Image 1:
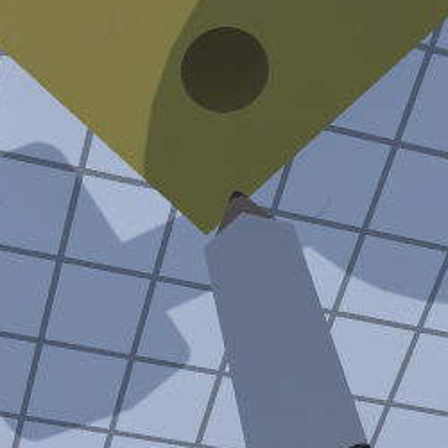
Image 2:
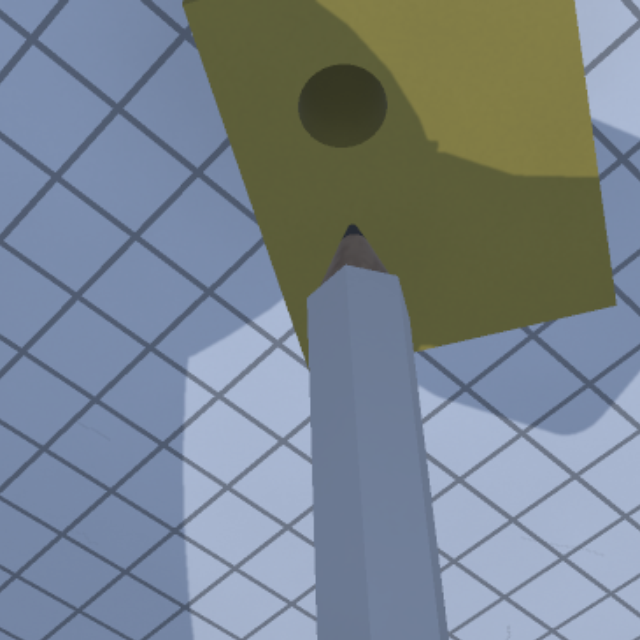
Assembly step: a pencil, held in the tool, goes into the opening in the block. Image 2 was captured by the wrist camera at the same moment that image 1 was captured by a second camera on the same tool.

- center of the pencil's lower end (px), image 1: (236, 195)
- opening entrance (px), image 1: (225, 70)
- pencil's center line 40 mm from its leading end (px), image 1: (294, 405)
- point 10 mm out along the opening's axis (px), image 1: (234, 100)
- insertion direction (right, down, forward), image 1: [-0.13, -0.57, 0.81]
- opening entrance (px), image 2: (342, 106)
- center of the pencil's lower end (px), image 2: (352, 228)
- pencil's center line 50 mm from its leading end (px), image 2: (379, 576)
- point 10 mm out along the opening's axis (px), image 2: (345, 147)
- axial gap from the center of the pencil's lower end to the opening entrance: 32.5 mm
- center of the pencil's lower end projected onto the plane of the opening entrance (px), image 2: (341, 84)
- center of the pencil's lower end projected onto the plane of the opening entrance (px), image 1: (205, 83)
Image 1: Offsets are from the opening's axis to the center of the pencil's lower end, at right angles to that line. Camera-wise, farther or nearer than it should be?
Farther
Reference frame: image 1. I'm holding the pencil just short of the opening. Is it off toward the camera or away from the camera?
It's off away from the camera.
